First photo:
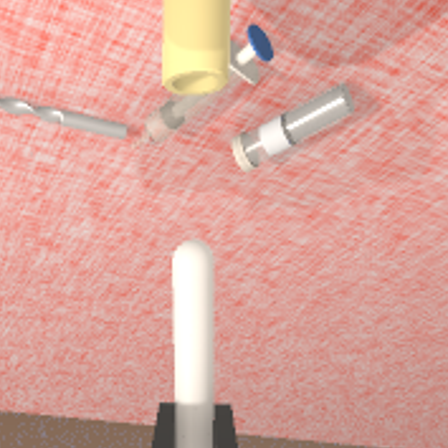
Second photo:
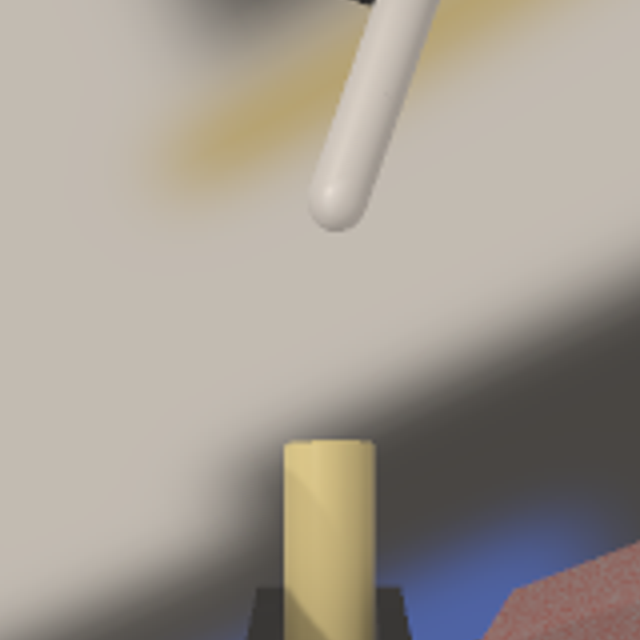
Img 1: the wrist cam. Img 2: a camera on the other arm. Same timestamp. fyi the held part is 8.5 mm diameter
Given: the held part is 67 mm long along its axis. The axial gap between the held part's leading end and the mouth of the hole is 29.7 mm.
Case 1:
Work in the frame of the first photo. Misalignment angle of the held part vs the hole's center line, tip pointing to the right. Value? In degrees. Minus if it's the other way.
-1

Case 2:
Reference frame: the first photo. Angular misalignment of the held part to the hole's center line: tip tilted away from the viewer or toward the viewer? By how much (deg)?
20 degrees toward

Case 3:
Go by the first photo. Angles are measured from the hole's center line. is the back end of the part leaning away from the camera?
yes
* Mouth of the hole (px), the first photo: (195,83)
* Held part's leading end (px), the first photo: (193,240)
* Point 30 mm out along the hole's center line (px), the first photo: (193,242)
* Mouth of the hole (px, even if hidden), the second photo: (328,443)
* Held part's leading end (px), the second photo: (327,228)
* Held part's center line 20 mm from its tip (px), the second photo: (375,91)
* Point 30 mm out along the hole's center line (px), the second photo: (329,226)
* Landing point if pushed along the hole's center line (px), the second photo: (327,443)
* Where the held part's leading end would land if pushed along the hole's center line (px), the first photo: (195,83)
